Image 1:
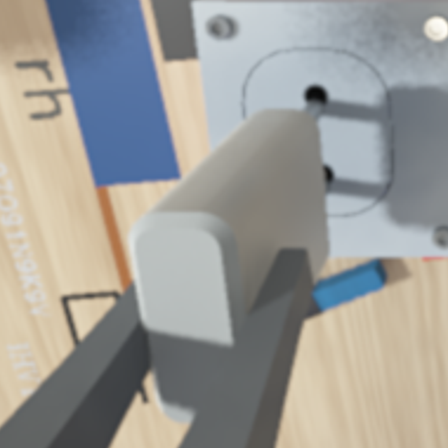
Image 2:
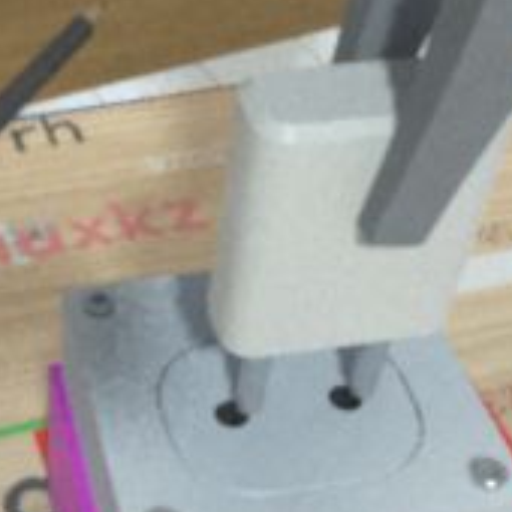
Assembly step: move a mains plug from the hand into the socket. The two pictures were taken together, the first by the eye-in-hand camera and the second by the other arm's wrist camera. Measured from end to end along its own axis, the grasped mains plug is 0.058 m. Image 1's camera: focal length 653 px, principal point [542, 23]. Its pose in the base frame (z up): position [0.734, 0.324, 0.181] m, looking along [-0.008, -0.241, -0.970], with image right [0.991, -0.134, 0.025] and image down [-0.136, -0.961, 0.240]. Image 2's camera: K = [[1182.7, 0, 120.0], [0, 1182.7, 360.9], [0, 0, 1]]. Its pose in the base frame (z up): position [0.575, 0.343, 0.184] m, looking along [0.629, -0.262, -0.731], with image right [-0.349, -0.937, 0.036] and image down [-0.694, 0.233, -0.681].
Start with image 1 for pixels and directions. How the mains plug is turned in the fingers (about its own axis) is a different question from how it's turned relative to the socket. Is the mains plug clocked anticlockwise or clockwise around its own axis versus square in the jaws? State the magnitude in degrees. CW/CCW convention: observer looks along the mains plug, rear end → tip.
0°

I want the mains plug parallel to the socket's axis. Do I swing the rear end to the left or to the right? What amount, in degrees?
0°

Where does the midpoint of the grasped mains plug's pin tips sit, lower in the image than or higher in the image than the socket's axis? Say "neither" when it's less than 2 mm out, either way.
lower

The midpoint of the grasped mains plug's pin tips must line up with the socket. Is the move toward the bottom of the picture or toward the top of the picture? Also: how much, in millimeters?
up, 2.6 mm

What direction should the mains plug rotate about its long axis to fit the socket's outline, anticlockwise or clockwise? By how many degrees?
0°

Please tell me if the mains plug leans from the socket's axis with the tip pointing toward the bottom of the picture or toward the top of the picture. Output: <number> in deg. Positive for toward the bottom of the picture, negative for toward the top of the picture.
-1
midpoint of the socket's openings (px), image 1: [319, 135]
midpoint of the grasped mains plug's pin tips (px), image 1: [318, 148]
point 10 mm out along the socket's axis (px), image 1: [304, 155]
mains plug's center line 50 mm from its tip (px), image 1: [216, 292]
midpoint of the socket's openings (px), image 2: [289, 405]
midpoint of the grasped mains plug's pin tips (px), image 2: [305, 398]
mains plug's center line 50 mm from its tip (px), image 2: [368, 141]
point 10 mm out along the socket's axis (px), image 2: [298, 363]
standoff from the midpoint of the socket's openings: 1.2 mm
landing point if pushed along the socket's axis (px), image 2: [304, 403]
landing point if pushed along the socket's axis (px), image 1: [320, 146]
